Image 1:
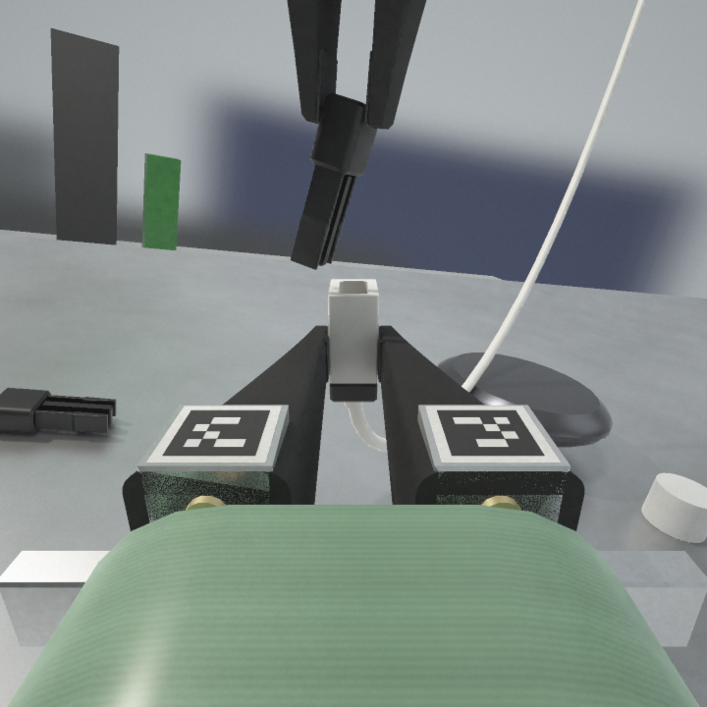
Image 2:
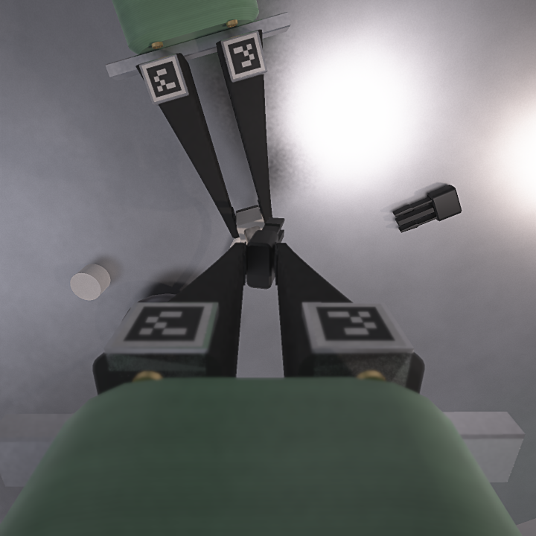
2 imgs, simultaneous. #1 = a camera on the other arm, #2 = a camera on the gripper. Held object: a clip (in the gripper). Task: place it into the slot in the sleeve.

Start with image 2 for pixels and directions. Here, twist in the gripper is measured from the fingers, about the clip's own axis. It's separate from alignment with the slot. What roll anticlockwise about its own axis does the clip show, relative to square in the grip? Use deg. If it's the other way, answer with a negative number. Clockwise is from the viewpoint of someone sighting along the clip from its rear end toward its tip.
0
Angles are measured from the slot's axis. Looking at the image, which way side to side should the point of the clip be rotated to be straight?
Left
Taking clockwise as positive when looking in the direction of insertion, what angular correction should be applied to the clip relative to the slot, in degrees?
-15°
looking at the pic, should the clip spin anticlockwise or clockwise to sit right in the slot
anticlockwise
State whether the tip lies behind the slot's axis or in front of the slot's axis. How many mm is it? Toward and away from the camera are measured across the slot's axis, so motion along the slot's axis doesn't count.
5.1 mm in front
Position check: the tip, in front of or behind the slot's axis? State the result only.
In front
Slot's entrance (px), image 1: [353, 287]
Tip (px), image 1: [311, 261]
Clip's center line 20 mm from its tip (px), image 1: [331, 191]
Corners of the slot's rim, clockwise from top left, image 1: [339, 281], [367, 281], [368, 293], [338, 293]
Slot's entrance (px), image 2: [255, 242]
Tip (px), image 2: [276, 232]
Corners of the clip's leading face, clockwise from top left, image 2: [269, 217], [284, 218], [283, 246], [269, 245]
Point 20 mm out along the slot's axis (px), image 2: [258, 256]
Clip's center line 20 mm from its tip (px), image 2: [269, 246]
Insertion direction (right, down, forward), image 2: [-0.10, -0.39, 0.92]
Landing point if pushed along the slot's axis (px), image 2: [274, 227]
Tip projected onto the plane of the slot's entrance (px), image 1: [312, 291]
